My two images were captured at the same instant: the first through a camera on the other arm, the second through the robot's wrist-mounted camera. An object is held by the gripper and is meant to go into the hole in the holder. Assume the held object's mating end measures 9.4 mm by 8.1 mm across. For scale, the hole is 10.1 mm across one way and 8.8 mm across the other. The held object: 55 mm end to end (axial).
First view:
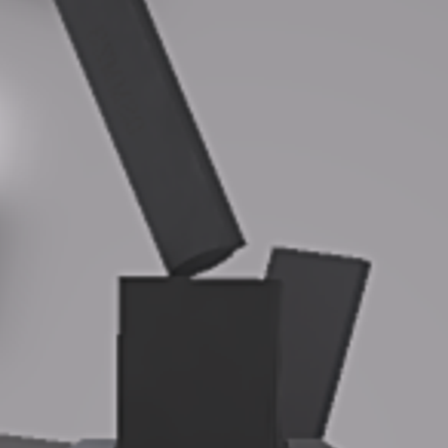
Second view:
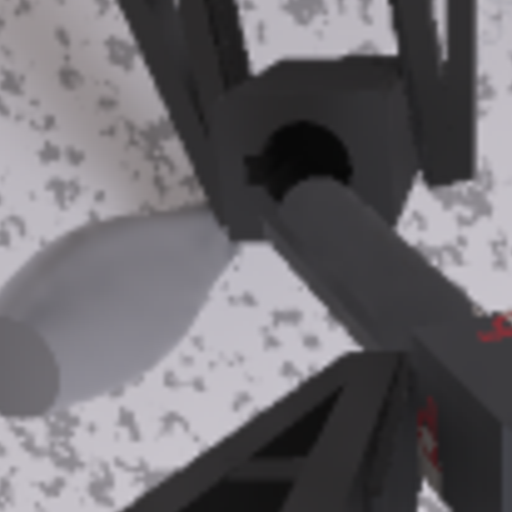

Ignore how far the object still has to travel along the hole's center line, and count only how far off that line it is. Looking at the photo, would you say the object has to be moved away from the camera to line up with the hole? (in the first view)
No
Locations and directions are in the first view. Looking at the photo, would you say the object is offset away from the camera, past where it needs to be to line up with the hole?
Yes
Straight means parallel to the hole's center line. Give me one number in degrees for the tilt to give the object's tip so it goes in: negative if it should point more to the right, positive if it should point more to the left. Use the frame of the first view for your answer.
+24°
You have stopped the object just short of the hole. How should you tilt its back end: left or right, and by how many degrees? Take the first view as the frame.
Right, 24°
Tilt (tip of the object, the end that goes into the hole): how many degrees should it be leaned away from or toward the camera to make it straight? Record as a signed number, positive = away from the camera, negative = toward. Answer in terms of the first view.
13°
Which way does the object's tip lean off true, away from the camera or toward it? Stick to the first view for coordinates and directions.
Toward
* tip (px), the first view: (202, 263)
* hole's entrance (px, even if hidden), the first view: (206, 280)
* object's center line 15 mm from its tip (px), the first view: (150, 139)
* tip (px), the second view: (318, 219)
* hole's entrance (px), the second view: (305, 168)
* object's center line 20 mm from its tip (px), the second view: (393, 293)
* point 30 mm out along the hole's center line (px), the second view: (247, 238)
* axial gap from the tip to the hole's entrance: 2 mm
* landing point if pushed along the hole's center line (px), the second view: (321, 214)
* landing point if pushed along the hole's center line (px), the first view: (201, 281)
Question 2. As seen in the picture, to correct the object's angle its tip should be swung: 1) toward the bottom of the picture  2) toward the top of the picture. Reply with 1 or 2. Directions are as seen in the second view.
1
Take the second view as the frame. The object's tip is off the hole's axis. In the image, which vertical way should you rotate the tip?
Down
